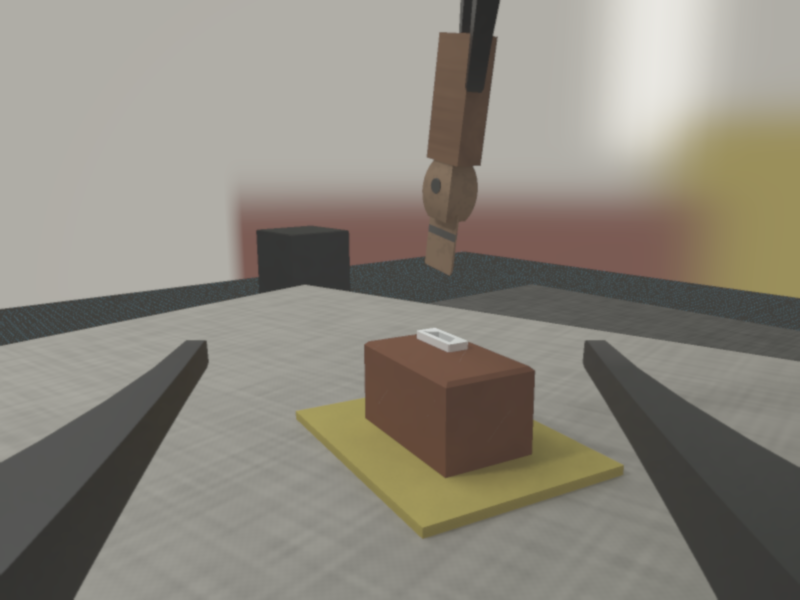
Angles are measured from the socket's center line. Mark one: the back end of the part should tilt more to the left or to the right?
left
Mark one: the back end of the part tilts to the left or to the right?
right
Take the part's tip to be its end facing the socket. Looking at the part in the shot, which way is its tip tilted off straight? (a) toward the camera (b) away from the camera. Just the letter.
b
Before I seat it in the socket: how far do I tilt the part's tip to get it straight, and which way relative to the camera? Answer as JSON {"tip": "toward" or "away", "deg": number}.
{"tip": "toward", "deg": 9}
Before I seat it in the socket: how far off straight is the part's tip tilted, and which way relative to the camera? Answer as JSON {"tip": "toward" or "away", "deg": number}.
{"tip": "away", "deg": 9}
